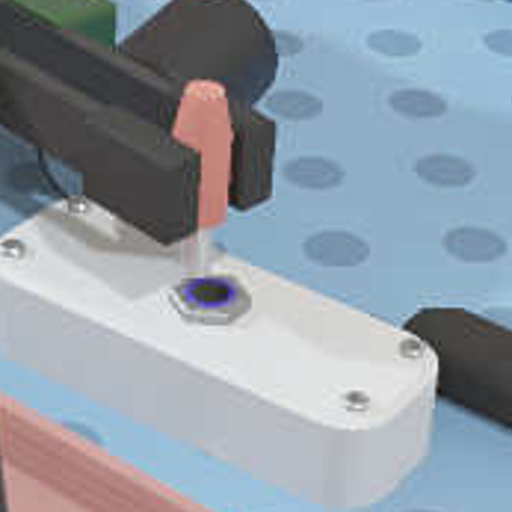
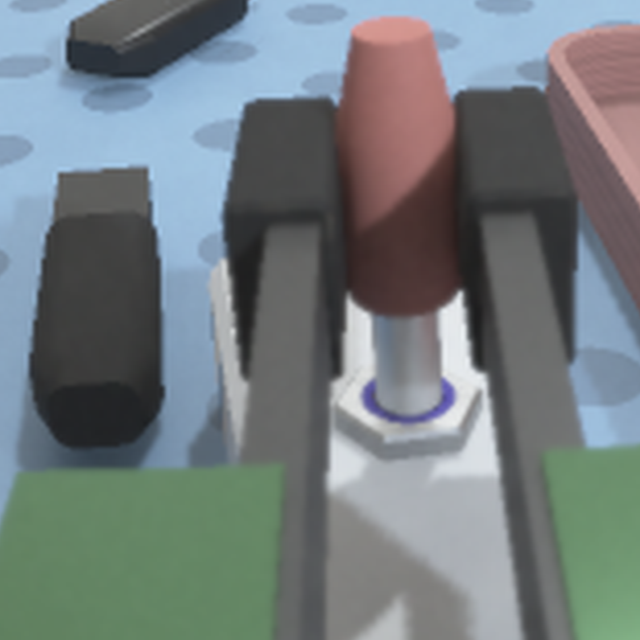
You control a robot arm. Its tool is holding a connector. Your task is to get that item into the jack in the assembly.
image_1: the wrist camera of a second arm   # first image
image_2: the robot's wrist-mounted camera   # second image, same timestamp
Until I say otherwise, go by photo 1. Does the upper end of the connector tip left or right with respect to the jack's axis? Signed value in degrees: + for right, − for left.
1
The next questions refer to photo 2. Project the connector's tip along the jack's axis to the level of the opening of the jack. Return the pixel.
[409, 421]
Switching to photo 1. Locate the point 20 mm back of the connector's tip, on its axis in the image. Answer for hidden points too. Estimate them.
[200, 163]
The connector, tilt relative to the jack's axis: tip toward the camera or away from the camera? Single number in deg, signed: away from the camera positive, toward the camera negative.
-2
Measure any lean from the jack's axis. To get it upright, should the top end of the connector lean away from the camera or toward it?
toward
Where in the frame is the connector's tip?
[194, 273]
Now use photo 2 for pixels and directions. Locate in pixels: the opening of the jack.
[408, 395]
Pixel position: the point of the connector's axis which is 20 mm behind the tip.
[398, 186]
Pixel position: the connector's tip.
[409, 403]
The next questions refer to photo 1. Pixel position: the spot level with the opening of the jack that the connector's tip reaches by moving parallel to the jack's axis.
[194, 282]
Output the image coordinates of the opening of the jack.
[210, 292]
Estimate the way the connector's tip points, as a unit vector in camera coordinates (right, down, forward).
[-0.14, 0.78, 0.61]
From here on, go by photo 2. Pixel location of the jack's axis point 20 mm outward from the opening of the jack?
[406, 186]
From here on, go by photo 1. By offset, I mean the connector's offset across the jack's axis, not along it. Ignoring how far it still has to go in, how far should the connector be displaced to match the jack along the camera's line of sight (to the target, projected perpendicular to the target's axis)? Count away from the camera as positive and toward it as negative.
-3 mm
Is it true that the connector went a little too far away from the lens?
Yes
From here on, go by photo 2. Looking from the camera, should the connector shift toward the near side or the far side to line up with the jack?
Far side
